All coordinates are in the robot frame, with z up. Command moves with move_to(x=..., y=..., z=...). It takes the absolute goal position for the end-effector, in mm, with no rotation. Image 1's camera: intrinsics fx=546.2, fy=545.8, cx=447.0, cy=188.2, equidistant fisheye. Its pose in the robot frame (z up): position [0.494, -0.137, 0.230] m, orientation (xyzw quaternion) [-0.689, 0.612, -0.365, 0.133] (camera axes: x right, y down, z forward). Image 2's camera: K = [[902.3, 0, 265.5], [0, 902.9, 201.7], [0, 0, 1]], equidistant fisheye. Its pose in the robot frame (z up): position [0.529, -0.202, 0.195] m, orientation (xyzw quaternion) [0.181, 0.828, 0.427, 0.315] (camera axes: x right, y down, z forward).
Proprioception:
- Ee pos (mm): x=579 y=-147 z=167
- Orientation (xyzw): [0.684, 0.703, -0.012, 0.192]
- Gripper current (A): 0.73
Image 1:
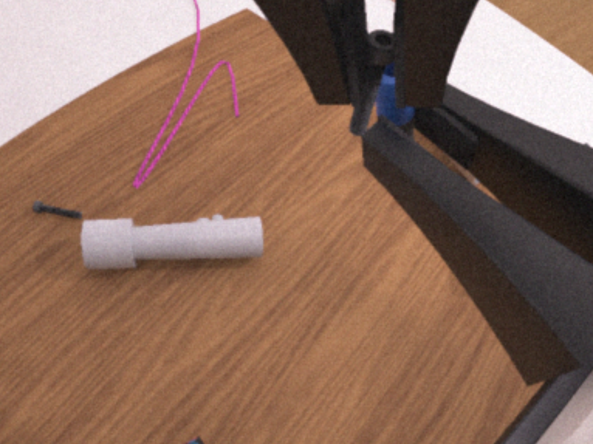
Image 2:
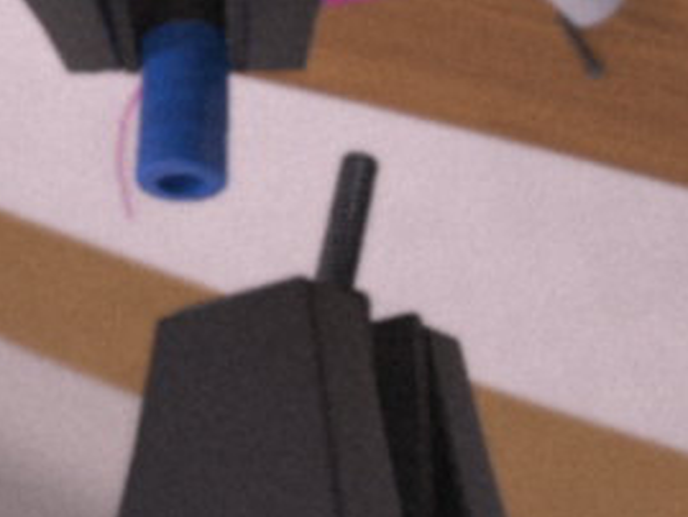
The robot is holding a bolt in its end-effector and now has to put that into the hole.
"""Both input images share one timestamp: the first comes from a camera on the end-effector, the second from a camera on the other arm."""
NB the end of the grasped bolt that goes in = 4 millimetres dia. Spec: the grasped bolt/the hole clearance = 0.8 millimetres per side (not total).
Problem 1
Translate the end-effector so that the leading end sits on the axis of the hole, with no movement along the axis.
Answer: move_to(x=596, y=-152, z=173)
